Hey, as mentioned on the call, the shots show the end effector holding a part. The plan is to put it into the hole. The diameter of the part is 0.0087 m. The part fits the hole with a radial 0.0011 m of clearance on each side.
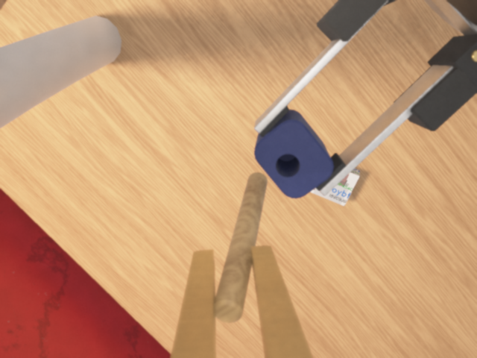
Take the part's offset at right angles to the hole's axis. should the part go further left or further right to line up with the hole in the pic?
further right
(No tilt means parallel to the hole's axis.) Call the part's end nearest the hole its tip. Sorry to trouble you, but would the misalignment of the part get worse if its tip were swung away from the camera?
No
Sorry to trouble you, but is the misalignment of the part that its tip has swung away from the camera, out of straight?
No
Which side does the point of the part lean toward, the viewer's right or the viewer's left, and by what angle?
The viewer's right, 4°
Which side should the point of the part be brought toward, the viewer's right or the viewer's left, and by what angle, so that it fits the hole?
The viewer's left, 4°
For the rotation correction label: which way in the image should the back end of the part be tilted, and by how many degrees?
Right, 4°
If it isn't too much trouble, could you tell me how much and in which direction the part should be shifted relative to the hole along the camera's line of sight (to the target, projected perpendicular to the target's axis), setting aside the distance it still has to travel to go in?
4 mm toward the camera
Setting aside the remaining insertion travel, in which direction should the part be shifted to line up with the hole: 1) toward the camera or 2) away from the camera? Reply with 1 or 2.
1
